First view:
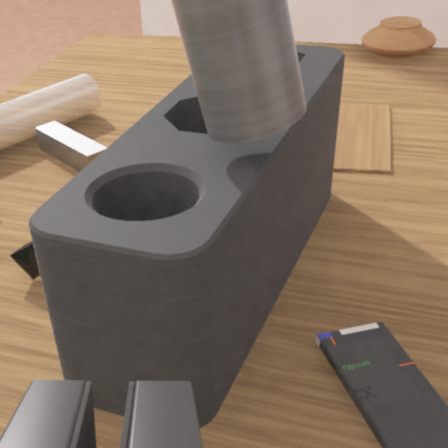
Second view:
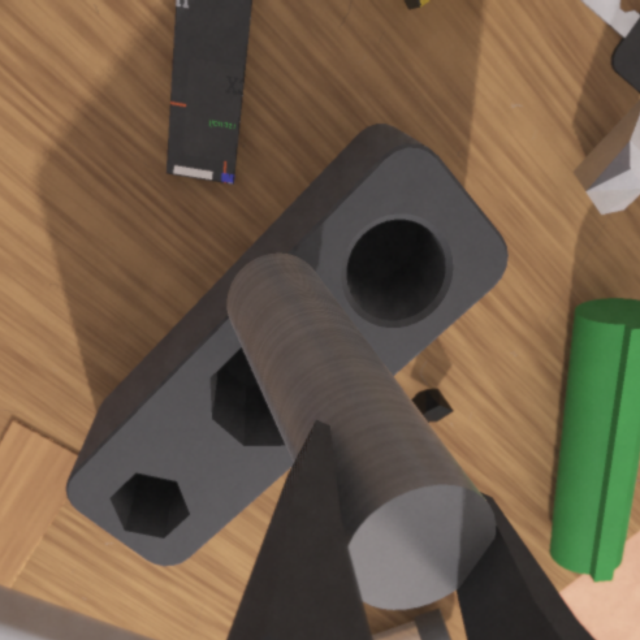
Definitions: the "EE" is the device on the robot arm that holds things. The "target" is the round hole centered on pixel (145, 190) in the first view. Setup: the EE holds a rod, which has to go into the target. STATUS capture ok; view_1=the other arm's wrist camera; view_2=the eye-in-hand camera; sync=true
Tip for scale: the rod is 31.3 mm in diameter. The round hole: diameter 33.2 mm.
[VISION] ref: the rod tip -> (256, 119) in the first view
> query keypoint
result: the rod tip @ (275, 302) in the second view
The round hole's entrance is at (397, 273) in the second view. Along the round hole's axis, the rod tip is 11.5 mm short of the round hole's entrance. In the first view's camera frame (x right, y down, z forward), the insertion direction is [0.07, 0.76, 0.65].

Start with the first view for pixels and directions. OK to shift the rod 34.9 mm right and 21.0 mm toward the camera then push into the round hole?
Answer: Not yet. That move goes the wrong way. Tilt the rod's back end 13° right, pivoting on its tip. Move the rod 34.9 mm left and 21.0 mm toward the camera. Then slide it straight in.
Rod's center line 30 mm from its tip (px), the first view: (233, 20)
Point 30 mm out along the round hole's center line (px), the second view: (413, 299)
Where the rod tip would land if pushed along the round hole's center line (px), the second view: (274, 291)
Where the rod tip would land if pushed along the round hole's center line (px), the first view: (255, 154)
